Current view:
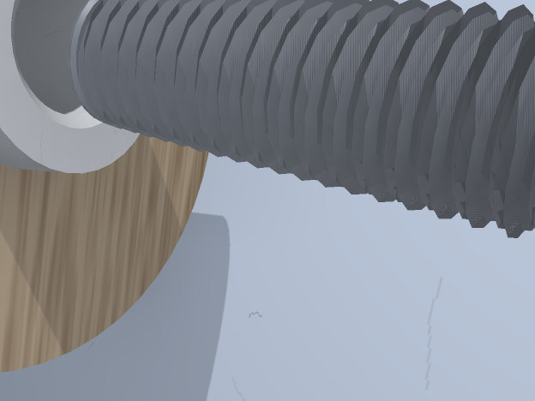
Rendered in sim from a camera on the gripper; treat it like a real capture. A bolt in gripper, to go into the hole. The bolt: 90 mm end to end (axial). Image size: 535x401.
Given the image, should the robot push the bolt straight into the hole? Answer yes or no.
No. Swing the bolt's rear end 9° up in the image and 6° away from the camera, pivoting on its tip. Shift the bolt 2.0 mm up in the image. Then guide it straight in.
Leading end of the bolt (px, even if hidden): (120, 56)
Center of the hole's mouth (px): (78, 44)
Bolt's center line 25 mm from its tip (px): (262, 80)
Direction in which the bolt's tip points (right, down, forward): [-0.73, -0.31, 0.61]
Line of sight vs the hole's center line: 44°
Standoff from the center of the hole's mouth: 8.2 mm
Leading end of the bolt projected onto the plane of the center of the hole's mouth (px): (79, 58)
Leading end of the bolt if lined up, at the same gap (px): (119, 41)
